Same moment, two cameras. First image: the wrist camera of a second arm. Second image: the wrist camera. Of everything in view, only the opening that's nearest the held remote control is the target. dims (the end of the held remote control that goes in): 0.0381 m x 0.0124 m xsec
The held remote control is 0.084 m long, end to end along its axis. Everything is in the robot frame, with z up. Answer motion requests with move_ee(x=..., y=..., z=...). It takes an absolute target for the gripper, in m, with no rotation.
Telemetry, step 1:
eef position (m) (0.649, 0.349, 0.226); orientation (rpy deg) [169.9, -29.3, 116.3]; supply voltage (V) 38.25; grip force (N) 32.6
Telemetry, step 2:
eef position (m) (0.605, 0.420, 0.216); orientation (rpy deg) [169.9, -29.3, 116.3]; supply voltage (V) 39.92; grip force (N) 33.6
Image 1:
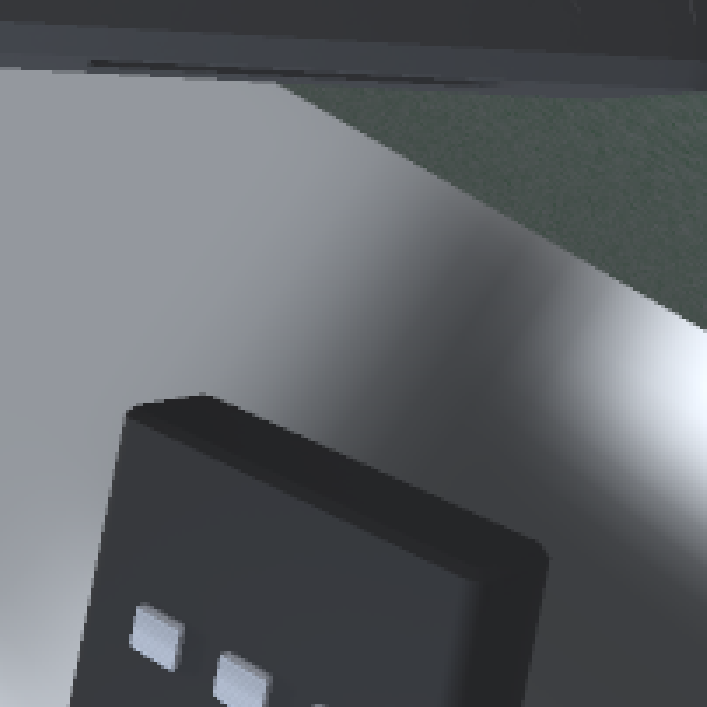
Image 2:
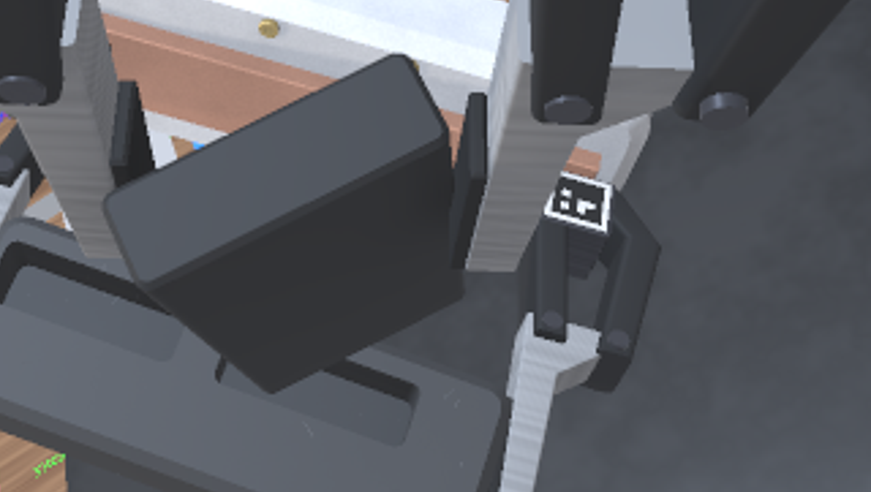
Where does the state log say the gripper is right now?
(0.605, 0.420, 0.216)
